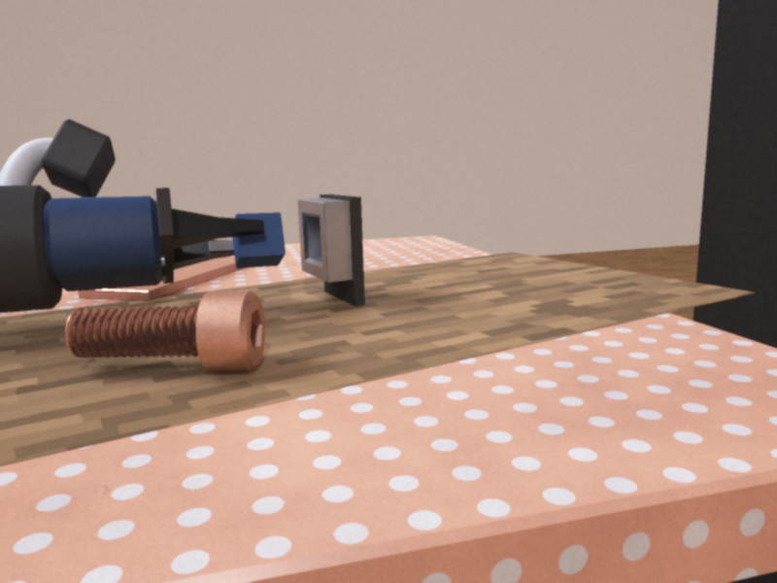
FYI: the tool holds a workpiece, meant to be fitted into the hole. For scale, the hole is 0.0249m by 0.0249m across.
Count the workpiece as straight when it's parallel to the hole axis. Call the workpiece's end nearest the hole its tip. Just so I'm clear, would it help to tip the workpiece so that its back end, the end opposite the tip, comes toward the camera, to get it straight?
Yes
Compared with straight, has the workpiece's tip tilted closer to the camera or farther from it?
Closer to the camera.
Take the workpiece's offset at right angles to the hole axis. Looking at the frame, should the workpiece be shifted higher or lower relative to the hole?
Lower
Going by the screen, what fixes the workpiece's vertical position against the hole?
Bring it lower
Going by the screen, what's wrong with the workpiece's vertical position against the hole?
It's high
